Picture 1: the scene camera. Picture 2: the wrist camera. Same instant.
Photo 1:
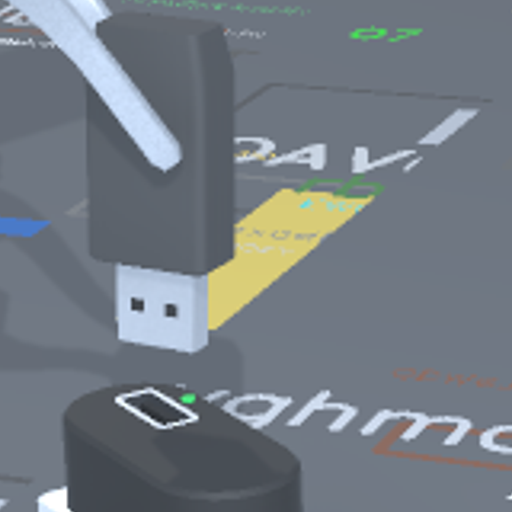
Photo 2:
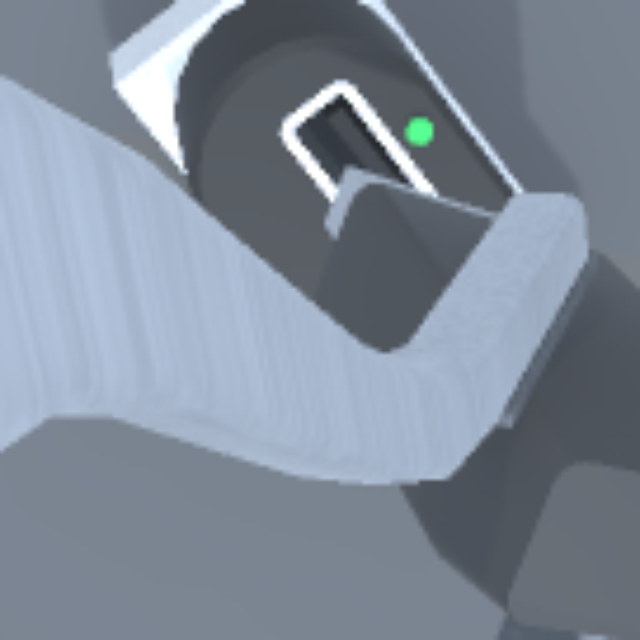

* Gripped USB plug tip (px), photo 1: (163, 342)
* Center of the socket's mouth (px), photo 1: (156, 408)
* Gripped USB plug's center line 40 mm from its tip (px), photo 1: (159, 58)
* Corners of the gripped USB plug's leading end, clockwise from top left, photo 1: (117, 340), (133, 331), (209, 344), (193, 354)
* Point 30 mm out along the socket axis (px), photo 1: (143, 201)
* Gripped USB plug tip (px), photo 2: (412, 219)
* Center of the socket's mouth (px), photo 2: (364, 172)
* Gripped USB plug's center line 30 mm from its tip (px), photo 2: (563, 422)
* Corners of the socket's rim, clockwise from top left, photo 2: (290, 130), (341, 91), (436, 211), (387, 249)
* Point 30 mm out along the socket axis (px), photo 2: (467, 363)
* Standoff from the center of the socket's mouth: 9.6 mm
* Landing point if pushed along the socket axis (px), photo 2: (384, 168)
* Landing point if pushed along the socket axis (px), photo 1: (167, 408)

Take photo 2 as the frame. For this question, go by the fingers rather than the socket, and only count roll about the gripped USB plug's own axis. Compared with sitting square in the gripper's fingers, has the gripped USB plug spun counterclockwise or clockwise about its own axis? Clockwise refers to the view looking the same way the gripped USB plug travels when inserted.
Clockwise

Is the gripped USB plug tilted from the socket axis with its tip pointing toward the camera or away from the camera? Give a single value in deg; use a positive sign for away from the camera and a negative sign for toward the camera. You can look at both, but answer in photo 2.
1

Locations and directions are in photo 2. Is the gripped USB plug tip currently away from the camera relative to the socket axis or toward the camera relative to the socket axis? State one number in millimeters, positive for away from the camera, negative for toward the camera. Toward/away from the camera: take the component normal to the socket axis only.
0.5

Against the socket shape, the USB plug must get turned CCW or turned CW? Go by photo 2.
CW

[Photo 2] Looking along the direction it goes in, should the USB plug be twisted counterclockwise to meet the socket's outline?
No.

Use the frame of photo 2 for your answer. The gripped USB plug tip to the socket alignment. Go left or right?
Left

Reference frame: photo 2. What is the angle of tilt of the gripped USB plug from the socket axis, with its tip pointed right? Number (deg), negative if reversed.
-3
